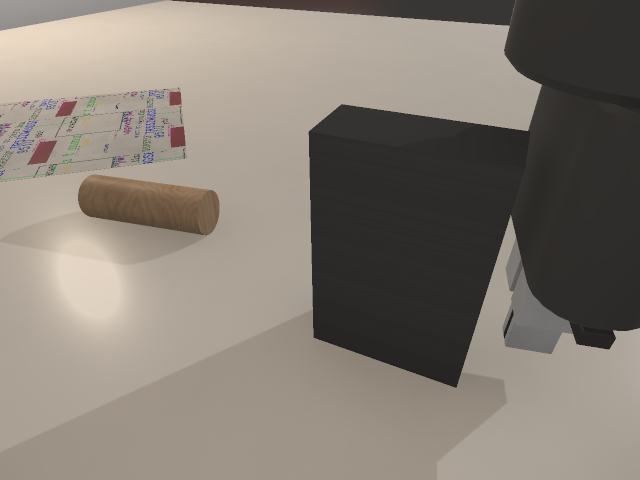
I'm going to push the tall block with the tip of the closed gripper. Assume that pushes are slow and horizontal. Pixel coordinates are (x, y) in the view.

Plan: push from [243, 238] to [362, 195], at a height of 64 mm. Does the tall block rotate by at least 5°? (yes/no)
yes
